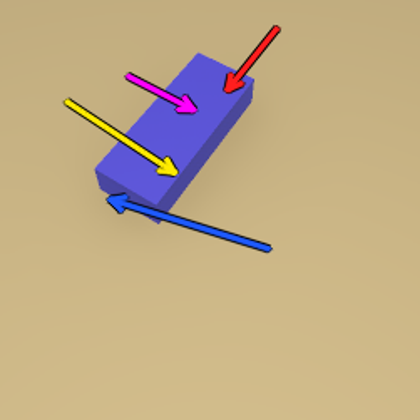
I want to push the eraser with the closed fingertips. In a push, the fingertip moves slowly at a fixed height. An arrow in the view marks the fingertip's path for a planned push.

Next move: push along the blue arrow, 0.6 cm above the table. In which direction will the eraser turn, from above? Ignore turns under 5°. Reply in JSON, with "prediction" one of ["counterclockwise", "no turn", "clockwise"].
{"prediction": "clockwise"}
